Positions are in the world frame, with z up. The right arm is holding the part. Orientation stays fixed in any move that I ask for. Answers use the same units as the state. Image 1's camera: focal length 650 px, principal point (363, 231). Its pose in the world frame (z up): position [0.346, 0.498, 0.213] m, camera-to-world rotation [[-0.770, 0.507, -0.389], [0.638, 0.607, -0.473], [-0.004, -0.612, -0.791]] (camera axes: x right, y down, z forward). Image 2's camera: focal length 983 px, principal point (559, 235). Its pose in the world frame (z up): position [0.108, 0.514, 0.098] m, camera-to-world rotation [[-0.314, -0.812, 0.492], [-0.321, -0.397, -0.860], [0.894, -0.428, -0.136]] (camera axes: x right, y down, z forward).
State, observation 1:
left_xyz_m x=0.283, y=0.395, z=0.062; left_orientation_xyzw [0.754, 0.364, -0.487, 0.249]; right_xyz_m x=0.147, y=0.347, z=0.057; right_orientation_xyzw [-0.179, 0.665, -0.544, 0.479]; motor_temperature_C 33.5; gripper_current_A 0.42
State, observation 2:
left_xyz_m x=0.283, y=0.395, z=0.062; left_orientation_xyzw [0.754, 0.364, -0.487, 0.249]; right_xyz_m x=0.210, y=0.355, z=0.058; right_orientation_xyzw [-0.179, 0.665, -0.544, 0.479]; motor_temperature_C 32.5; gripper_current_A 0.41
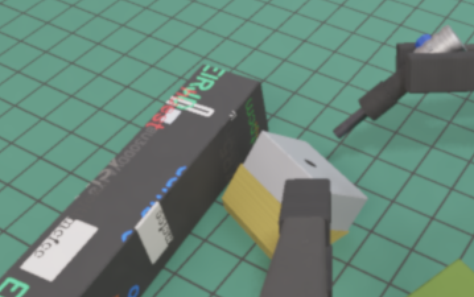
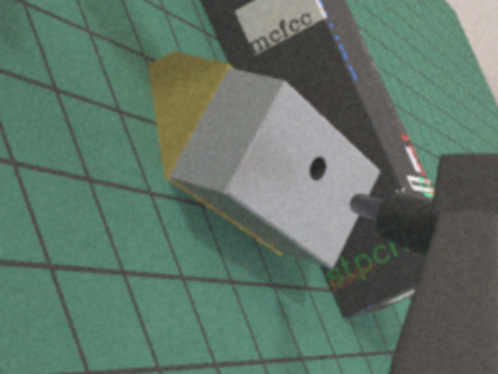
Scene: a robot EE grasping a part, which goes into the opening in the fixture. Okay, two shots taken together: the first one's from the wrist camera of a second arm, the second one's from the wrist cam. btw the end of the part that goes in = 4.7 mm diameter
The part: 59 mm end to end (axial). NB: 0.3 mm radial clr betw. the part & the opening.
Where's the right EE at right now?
x=0.210, y=0.355, z=0.058

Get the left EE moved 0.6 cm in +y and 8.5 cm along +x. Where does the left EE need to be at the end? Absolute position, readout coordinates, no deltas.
x=0.368, y=0.401, z=0.062

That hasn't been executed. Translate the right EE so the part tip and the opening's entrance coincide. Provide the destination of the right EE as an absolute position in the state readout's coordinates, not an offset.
x=0.224, y=0.355, z=0.051
